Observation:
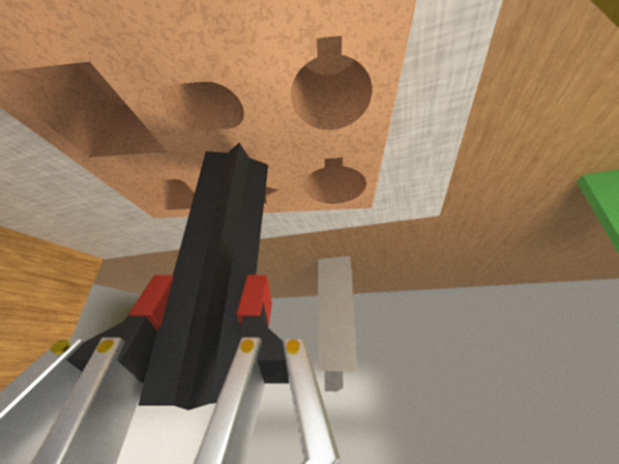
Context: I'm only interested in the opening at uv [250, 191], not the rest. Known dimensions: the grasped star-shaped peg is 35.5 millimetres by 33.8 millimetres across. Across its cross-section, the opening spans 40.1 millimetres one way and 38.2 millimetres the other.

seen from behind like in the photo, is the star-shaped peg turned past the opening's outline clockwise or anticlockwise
clockwise
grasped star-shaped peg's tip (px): (237,164)
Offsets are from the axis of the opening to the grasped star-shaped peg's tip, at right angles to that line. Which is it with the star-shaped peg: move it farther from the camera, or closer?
Move it farther from the camera, 37 mm.
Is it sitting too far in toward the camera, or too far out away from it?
Too far in toward the camera
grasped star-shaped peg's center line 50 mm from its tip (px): (223,240)
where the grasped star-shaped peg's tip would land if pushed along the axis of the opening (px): (239,155)
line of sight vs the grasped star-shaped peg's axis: 51°
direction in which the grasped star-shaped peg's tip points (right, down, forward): [0.01, -0.90, 0.45]
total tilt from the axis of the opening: 0°
